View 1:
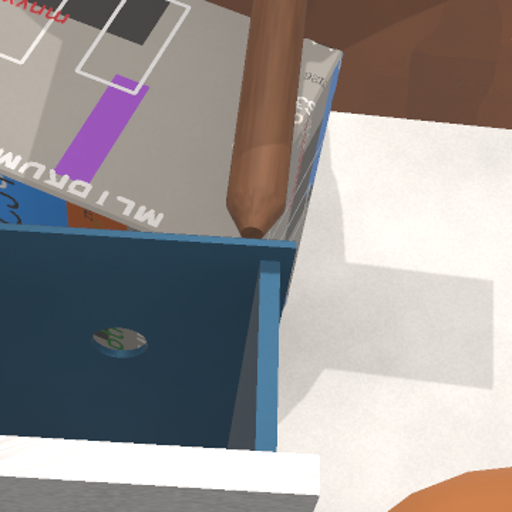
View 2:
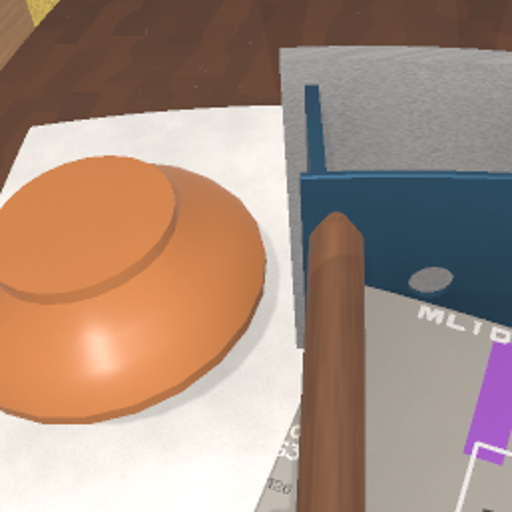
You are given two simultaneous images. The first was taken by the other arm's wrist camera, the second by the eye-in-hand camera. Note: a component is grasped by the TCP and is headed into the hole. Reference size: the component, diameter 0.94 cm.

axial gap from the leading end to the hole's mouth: 4.9 mm
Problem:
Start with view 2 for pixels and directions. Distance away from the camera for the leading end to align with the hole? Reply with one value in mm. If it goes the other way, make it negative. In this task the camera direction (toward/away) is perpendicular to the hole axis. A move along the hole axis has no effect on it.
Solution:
+26.8
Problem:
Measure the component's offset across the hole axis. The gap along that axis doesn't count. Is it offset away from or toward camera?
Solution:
Toward
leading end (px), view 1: (251, 234)
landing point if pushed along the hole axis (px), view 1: (251, 260)
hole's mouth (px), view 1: (120, 335)
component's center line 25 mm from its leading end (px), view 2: (334, 330)
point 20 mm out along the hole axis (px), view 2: (445, 360)
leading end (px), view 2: (336, 219)
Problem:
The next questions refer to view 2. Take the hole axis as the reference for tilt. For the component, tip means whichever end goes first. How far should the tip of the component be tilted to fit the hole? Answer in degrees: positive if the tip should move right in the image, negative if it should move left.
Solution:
-4°
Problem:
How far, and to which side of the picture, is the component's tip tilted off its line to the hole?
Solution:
4° to the right
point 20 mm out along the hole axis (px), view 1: (128, 240)
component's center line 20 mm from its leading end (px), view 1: (264, 134)
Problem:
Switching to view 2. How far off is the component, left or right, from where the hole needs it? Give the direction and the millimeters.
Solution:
16.2 mm left
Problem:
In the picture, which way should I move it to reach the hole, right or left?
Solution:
right
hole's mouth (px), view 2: (431, 282)
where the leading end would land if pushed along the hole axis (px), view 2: (334, 200)
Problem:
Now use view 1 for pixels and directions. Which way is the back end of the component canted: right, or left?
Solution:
It's canted right.
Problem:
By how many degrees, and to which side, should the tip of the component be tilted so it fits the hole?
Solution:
4° to the right
